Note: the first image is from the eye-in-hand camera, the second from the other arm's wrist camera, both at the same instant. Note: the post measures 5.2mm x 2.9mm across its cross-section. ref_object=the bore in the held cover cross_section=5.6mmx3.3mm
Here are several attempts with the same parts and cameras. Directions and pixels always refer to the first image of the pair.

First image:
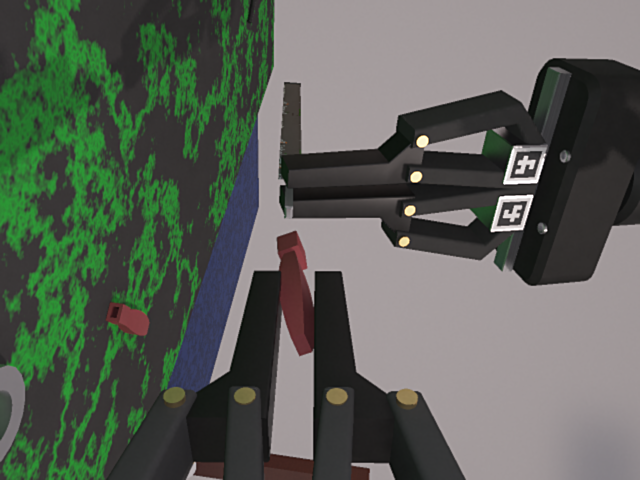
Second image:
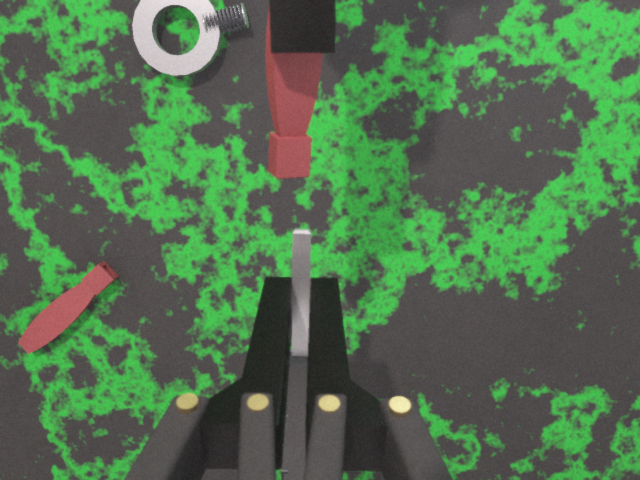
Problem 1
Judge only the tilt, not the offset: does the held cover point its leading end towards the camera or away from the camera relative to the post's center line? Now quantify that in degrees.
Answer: Away, 2°
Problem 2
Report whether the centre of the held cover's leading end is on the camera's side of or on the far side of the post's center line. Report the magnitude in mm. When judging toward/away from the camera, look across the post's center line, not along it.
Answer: Far side, 3.6 mm
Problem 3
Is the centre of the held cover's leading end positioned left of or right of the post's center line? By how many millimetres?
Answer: Right, 1.1 mm
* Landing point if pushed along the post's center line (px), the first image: (291, 222)
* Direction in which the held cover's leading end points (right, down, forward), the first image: [-0.10, -0.48, 0.87]

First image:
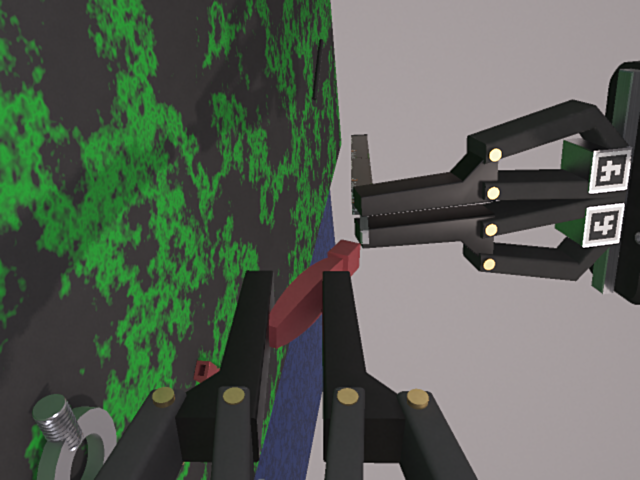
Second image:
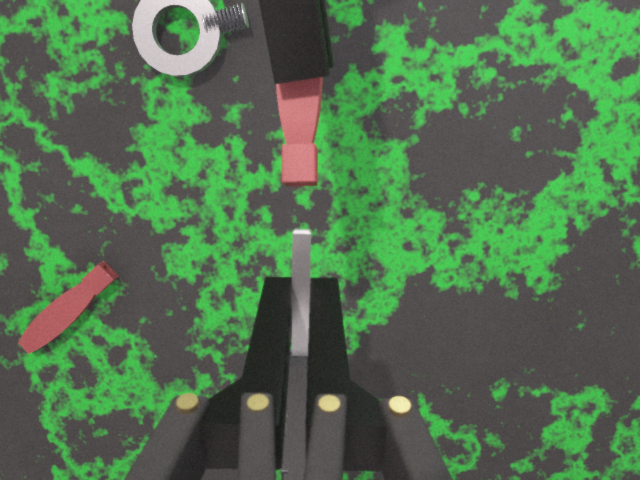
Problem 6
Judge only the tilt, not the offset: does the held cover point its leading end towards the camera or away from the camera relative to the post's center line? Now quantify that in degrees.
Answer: Towards, 2°
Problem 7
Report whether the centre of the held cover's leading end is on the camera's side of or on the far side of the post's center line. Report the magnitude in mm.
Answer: Far side, 0.8 mm
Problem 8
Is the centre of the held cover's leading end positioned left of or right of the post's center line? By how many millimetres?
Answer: Left, 5.2 mm
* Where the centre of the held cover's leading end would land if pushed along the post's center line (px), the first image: (350, 240)
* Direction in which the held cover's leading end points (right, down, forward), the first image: [0.43, -0.39, 0.82]

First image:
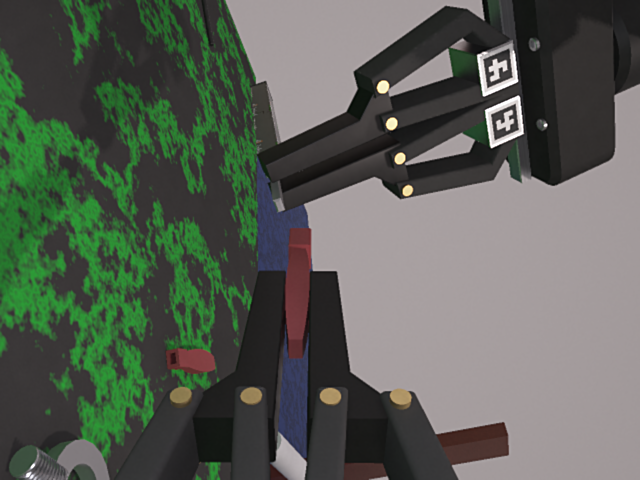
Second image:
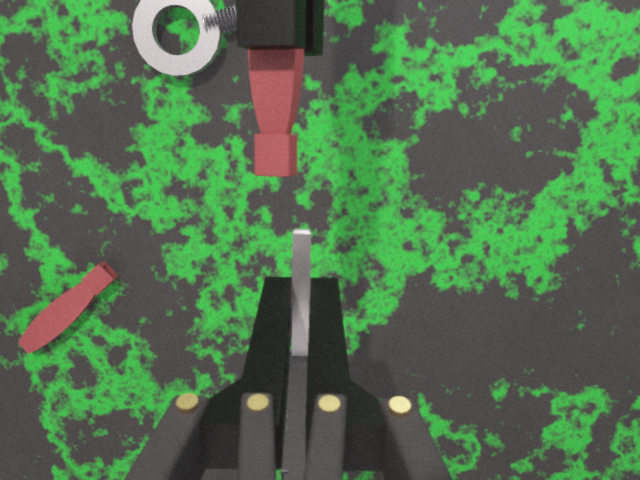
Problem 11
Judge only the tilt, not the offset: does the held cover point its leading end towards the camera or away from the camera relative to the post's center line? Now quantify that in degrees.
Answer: Towards, 1°
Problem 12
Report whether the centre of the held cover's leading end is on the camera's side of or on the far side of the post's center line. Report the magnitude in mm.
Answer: Far side, 5.9 mm
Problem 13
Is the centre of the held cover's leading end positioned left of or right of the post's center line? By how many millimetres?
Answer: Right, 5.4 mm
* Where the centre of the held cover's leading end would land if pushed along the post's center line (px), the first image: (296, 217)
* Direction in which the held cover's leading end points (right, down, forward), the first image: [0.00, -0.53, 0.85]

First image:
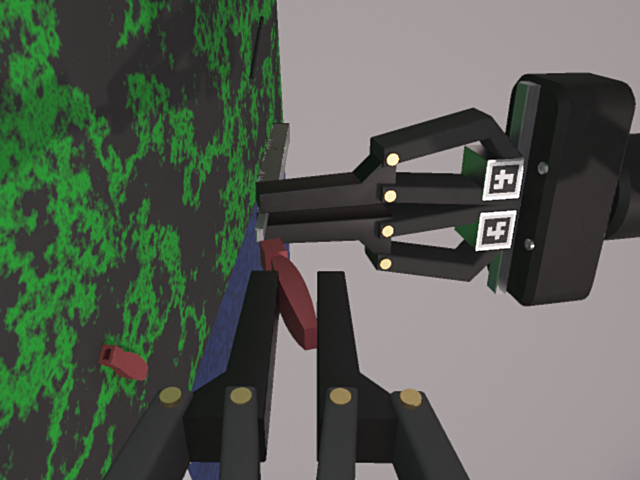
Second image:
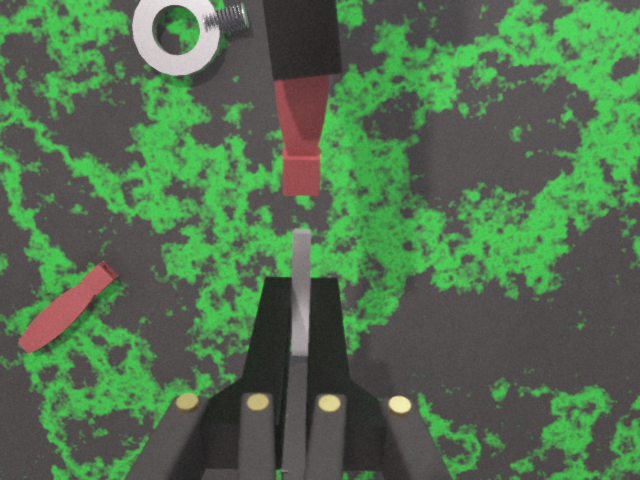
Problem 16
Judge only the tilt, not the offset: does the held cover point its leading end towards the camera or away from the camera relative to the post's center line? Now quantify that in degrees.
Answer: Away, 3°
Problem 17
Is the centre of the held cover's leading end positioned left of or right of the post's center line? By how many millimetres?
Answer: Right, 5.0 mm
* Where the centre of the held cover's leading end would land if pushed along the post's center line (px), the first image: (273, 236)
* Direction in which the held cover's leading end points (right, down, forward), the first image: [-0.27, -0.40, 0.87]

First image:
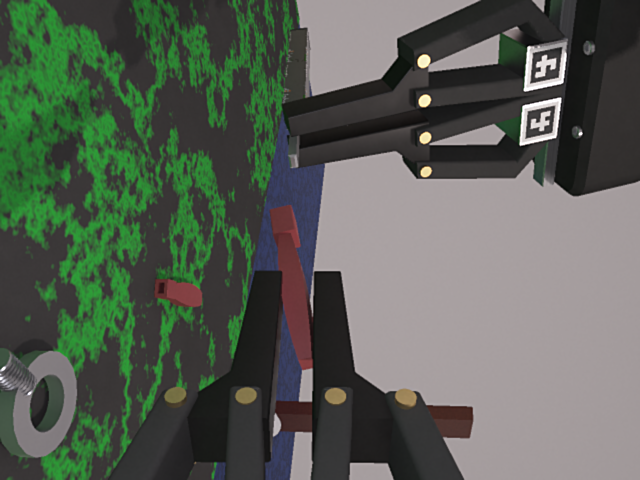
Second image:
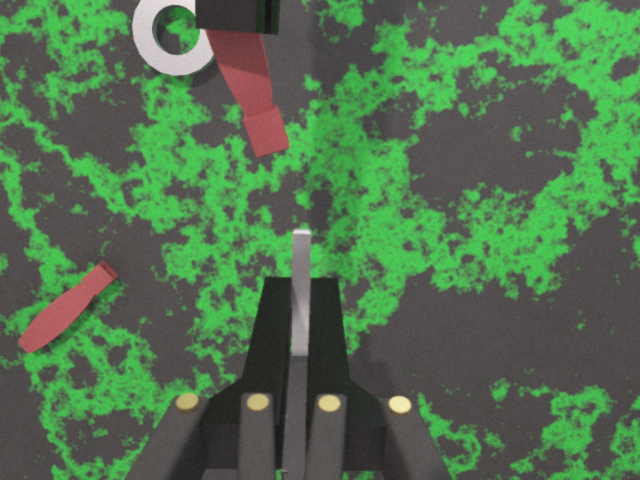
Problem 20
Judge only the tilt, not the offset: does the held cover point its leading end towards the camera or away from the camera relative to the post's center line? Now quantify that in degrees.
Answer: Towards, 16°
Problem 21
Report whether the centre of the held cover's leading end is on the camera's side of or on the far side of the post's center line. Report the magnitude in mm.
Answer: Far side, 8.8 mm
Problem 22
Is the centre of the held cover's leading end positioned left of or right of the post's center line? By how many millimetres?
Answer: Left, 2.2 mm
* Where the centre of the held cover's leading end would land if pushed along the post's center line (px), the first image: (285, 183)
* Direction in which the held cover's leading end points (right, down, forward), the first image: [-0.16, -0.77, 0.61]
